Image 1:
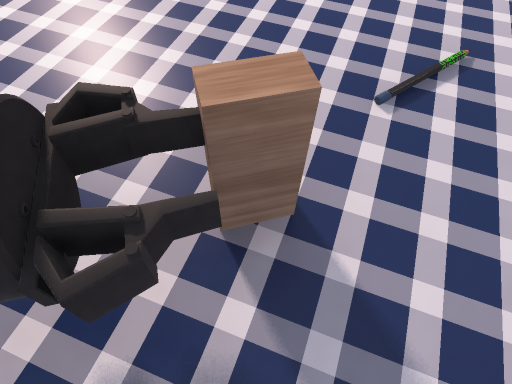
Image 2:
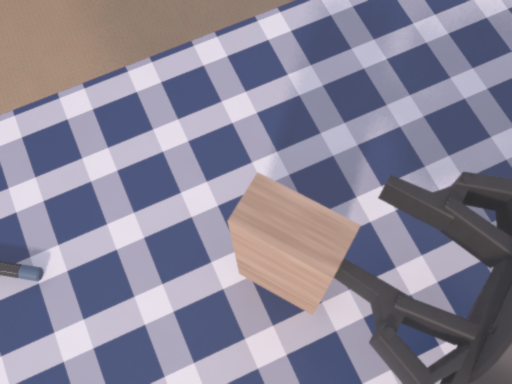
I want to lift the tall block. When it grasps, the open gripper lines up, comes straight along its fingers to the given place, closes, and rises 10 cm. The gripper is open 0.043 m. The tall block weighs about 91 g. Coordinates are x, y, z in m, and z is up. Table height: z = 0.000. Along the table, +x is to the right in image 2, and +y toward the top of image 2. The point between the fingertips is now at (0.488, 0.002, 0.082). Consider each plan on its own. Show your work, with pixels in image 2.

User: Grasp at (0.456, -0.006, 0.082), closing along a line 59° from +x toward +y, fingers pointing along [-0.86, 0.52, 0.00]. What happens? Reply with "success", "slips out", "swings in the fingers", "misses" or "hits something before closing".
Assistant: Open fingertips: (273, 280) and (317, 206)
Their height above the table: 0.082 m
Way in: clear.
The fingers overlap it by 0.024 m from their tips.
Width at the pads: 0.026 m
Once gripped, the pads press on it head-on.
Weight: about 91 g
Center of mass: (289, 253)
The pads can hold that.
Answer: success

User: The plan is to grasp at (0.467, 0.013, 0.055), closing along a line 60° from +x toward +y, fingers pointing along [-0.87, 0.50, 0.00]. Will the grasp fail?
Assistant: Open fingertips: (295, 256) and (332, 190)
Their height above the table: 0.055 m
Way in: a finger hits the tall block at (330, 281).
Answer: Yes

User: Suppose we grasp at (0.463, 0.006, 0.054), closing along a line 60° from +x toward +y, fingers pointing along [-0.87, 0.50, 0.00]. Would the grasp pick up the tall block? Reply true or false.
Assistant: Open fingertips: (287, 268) and (324, 201)
Their height above the table: 0.054 m
Way in: a finger hits the tall block at (319, 301).
Answer: false

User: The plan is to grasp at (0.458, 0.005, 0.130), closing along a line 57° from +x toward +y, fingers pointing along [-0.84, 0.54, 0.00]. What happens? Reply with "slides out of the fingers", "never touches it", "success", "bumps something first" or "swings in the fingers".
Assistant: Open fingertips: (278, 227) and (332, 145)
Their height above the table: 0.130 m
Way in: clear.
Between the pads: nothing. They close 0.010 m to the side of it.
Answer: never touches it

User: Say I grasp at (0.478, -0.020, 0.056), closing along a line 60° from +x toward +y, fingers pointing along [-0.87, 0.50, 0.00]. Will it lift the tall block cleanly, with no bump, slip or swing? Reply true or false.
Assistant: Open fingertips: (318, 319) and (355, 247)
Their height above the table: 0.056 m
Way in: clear.
Between the pads: nothing. They close 0.003 m short of it.
Answer: false

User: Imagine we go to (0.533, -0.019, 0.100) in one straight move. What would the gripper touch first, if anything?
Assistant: Path of the gripper's tip: (361, 226) to (473, 258)
Height above the table: 0.082 m to 0.100 m
Nothing is in the way.
Answer: Nothing
